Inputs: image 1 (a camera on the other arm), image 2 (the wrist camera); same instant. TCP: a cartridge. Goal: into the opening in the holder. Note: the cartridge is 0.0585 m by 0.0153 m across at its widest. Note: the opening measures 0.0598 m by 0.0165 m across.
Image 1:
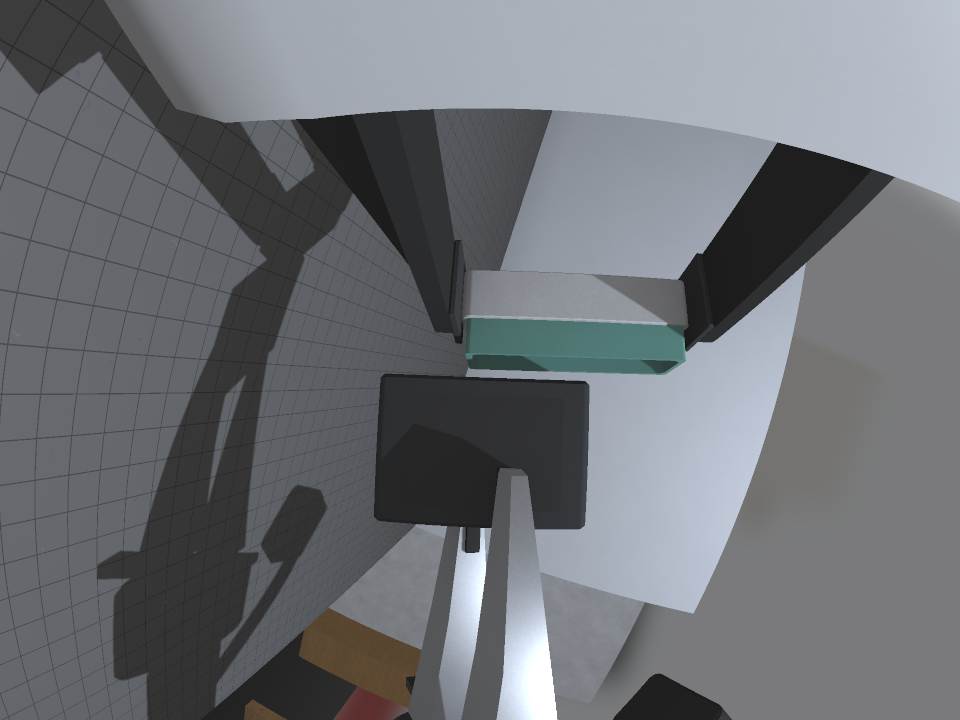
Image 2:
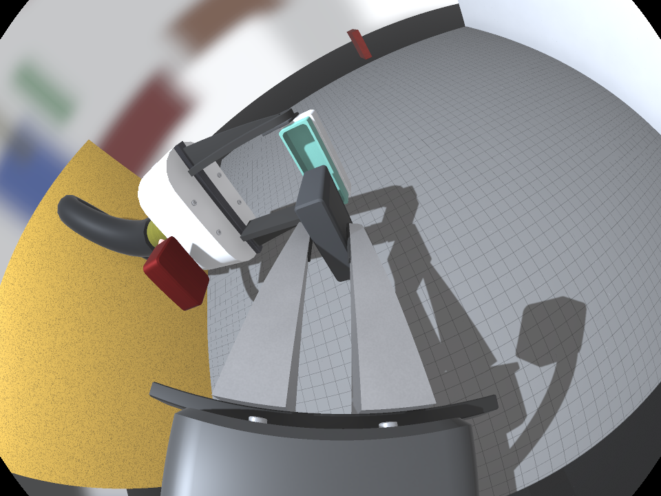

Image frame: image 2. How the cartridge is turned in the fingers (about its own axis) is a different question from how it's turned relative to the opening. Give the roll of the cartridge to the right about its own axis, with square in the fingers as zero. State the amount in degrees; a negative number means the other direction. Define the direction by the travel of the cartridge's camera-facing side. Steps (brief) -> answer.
Across its leading end, its midline runs from (323, 208) to (341, 202)
Square in the fingers, that would run from (322, 204) to (342, 205)
So it's rolled about 24° to the left
=> -24
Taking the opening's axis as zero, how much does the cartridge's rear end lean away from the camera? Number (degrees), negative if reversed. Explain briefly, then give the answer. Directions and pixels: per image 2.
Leading end at (332, 205)
30 mm back along its center line: (331, 234)
If it were straight, that would be at (328, 235)
The difference has a component of 1.8 px nearer to the camera
At about 1.33 px/mm, that's 1.8 / 1.33 = 1.4 mm
Its rear end leans asin(1.4 / 30) = 3° that way, so its leading end points further from the camera
=> -3
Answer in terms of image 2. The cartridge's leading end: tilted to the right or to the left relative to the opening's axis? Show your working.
Leading end at (332, 205)
30 mm back along its center line: (331, 234)
If it were straight, that would be at (328, 235)
The difference has a component of 3.3 px to the right
At about 1.77 px/mm, that's 3.3 / 1.77 = 1.9 mm
Its rear end leans asin(1.9 / 30) = 4° that way, so its leading end points to the left
=> left
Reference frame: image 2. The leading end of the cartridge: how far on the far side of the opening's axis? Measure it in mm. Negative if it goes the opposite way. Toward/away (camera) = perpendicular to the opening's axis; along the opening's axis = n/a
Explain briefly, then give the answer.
Image 2: leading end at (332, 205), opening at (315, 169)
Image 1: leading end at (485, 380), opening at (575, 364)
Let g be the gap along the axis, d the offset away from image 2's camera, and s the offset to the right in image 2
s ≈ 15.9 mm
In image 2 it looks 19.0 mm out along the axis: 0.46 g + 0.88 d - 0.1 s = 19.0
In image 1 it looks 4.3 mm out along the axis: 0.97 g - 0.17 d + 0.17 s = 4.3
Solving: g = 5.3 mm, d = 20.6 mm
=> +20.6
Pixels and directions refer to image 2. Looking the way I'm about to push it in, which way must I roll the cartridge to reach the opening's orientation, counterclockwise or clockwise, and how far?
Counterclockwise, 2°.
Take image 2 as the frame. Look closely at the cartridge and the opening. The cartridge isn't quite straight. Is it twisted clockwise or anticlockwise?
clockwise
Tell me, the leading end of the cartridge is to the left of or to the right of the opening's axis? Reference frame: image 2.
right
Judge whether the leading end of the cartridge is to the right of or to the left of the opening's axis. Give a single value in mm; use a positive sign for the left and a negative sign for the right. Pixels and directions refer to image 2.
-15.9
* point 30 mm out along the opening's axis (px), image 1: (574, 469)
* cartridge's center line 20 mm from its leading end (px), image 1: (482, 450)
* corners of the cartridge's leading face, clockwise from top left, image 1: (383, 373), (586, 380), (577, 386), (393, 379)
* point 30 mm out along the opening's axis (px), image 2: (307, 194)
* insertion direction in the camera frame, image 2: [0.09, -0.70, 0.71]
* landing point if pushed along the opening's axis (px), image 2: (333, 200)
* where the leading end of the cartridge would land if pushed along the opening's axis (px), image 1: (485, 362)
